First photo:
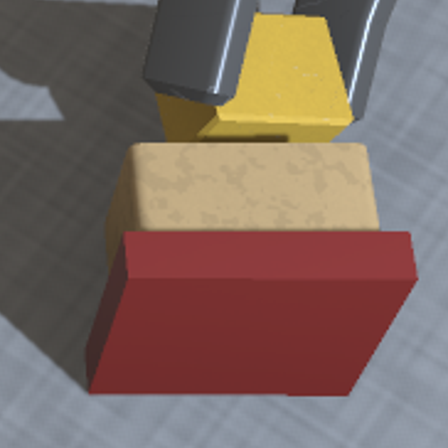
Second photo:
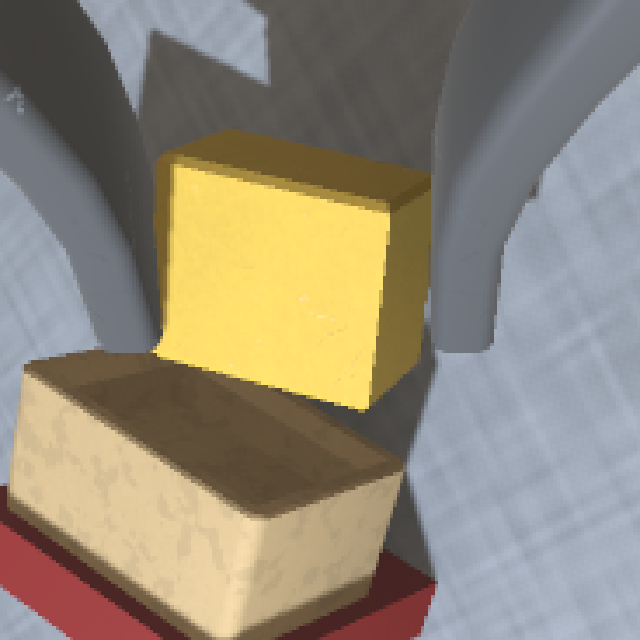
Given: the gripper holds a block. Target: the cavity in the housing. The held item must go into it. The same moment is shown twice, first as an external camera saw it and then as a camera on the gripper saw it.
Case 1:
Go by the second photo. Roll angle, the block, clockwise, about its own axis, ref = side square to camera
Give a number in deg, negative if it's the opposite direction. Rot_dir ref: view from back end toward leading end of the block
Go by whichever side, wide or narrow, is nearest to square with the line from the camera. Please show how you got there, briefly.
Across its leading end, its midline runs from [190, 338] to [386, 389]
Square to the camera, that would run from [179, 352] to [393, 374]
So it's rolled about 22° clockwise
=> 22

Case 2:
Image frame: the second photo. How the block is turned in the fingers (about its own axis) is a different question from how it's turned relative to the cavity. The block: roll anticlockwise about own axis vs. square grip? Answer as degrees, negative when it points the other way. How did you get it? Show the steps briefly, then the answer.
Across its leading end, its midline runs from [190, 338] to [386, 389]
Square in the fingers, that would run from [179, 350] to [393, 375]
So it's rolled about 20° clockwise
=> -20

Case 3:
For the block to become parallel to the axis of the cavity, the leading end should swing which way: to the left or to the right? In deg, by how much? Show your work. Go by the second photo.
Leading end at [287, 363]
20 mm back along its center line: [302, 174]
If it were straight, that would be at [330, 181]
The difference has a component of 28.6 px to the left
At about 9.91 px/mm, that's 28.6 / 9.91 = 2.9 mm
Its back end leans asin(2.9 / 20) = 8° that way, so its leading end points to the right
=> left, 8°

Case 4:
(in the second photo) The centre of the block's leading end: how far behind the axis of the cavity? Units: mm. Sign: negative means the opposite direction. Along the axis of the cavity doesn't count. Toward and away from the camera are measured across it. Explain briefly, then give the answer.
The second photo: leading end at [287, 363], cavity at [218, 414]
The first photo: leading end at [262, 144], cavity at [230, 186]
Let g be the gap along the axis, d the offset away from the second photo's camera, and s the offset to the right in the second photo
s ≈ 6.2 mm
In the second photo it looks 7.1 mm out along the axis: 0.91 g + 0.42 d - 0.01 s = 7.1
In the first photo it looks 5.9 mm across the axis (right is positive): -0.79 d + 0.61 s = 5.9
Solving: g = 9.1 mm, d = -2.7 mm
=> -2.7

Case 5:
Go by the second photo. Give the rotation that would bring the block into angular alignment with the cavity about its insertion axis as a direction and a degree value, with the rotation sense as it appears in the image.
clockwise 17 deg

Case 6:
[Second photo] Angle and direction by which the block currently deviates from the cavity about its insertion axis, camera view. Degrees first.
17° counterclockwise

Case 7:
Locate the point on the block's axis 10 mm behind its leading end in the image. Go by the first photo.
[248, 91]

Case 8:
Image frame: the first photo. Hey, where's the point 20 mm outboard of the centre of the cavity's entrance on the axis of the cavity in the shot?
[217, 84]

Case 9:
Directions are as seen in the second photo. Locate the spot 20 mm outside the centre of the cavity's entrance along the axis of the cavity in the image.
[254, 244]

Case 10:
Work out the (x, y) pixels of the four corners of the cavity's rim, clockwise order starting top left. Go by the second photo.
[68, 372], [187, 347], [365, 455], [254, 492]

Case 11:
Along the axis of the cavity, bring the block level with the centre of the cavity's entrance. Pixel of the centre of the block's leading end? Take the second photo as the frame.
[269, 437]

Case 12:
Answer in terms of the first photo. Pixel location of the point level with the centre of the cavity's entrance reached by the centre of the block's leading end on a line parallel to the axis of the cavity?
[269, 191]

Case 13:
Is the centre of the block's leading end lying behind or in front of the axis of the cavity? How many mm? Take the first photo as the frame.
behind, 3.3 mm
